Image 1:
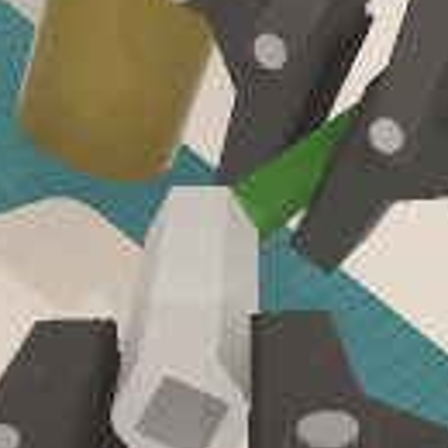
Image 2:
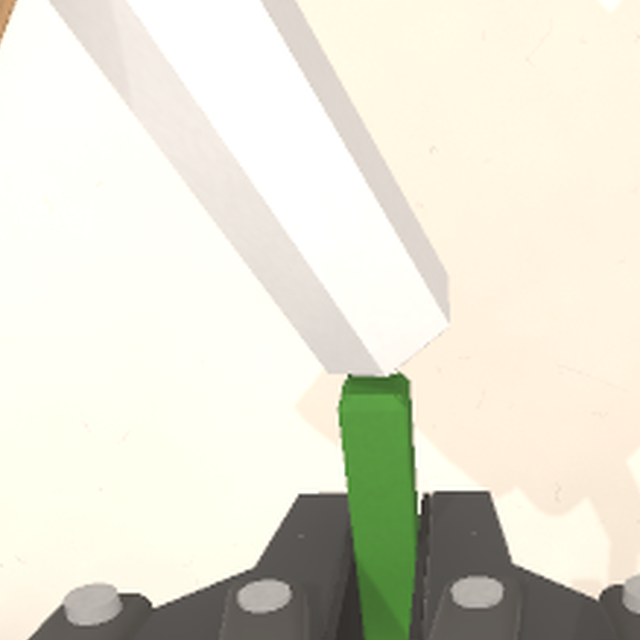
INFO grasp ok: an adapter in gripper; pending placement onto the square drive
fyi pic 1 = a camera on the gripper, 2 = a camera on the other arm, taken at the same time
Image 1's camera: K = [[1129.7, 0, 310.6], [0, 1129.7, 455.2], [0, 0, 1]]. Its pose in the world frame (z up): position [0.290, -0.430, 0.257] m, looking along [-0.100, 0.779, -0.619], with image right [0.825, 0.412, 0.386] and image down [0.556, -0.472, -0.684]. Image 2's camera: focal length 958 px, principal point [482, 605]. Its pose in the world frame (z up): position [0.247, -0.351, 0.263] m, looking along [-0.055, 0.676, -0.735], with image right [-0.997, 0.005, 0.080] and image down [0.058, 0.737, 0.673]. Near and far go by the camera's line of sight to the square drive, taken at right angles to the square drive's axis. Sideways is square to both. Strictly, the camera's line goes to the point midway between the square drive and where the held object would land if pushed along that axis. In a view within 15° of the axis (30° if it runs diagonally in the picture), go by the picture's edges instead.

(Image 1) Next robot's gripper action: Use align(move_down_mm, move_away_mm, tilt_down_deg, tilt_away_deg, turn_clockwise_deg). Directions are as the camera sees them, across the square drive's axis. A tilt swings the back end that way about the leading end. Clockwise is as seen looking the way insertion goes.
align(1.7, -0.8, -16, 23, -2)
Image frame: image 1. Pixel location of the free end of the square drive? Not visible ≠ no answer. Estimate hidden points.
[235, 224]
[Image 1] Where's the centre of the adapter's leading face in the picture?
[202, 231]
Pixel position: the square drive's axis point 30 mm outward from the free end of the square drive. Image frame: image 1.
[103, 321]
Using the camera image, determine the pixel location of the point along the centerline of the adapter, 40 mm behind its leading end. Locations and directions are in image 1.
[185, 385]
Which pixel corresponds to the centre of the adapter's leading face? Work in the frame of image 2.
[389, 326]
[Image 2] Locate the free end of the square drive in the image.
[373, 383]
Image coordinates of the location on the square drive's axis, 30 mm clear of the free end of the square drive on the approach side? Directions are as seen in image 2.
[339, 3]
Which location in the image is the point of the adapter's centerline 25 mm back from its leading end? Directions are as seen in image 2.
[216, 59]
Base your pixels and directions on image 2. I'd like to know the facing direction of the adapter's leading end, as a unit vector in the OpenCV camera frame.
[0.41, 0.52, 0.75]
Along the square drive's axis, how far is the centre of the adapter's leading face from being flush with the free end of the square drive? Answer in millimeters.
5.4 mm
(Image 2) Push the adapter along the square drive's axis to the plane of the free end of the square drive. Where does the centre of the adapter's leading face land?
[394, 383]
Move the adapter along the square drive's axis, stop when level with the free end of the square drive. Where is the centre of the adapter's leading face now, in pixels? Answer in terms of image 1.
[224, 215]
